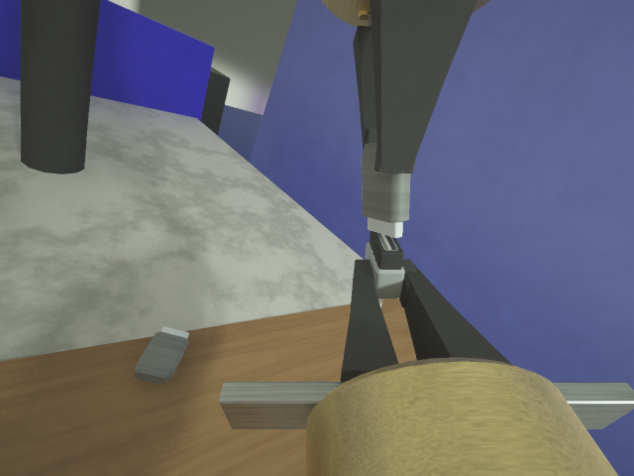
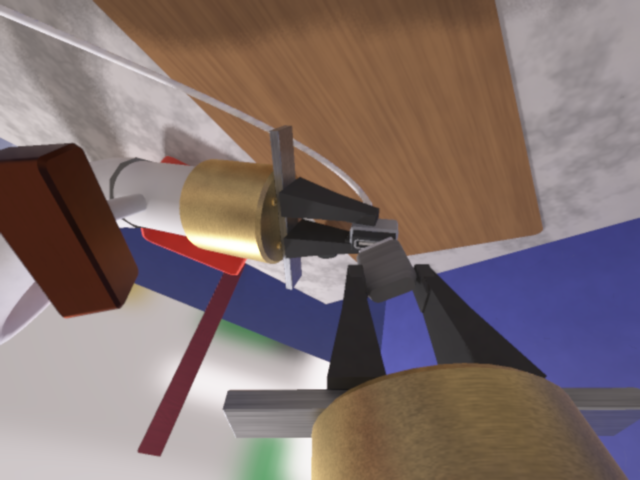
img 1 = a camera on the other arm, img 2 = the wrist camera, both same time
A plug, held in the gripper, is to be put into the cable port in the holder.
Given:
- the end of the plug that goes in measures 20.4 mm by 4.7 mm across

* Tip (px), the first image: (383, 232)
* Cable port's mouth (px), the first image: (386, 239)
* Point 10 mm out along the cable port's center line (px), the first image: (388, 219)
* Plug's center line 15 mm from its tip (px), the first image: (384, 200)
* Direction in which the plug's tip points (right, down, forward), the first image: [0.06, 0.96, 0.27]
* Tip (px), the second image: (376, 246)
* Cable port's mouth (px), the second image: (372, 245)
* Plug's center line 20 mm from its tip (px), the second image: (383, 265)
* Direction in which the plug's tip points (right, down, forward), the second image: [0.00, -0.47, 0.88]
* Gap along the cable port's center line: 2.2 mm
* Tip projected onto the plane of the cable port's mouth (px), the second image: (376, 244)
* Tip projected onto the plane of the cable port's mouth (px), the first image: (383, 237)
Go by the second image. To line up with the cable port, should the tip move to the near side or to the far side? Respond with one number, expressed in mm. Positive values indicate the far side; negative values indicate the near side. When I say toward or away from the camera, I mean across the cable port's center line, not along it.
+0.8
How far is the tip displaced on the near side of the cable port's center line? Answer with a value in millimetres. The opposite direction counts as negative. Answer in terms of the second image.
+0.8
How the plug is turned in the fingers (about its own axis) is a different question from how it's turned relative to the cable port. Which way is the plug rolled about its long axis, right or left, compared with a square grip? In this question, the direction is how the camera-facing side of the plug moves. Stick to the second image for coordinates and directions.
Left
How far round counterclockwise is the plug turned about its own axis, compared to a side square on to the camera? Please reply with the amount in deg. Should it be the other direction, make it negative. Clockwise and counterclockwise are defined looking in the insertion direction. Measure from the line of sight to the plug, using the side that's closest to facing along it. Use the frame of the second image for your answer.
+4
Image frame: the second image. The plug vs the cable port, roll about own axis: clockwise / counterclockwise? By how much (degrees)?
26° counterclockwise
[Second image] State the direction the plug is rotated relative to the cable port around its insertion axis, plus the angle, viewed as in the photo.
counterclockwise, 26°
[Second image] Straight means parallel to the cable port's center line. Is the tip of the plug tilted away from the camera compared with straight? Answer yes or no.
yes
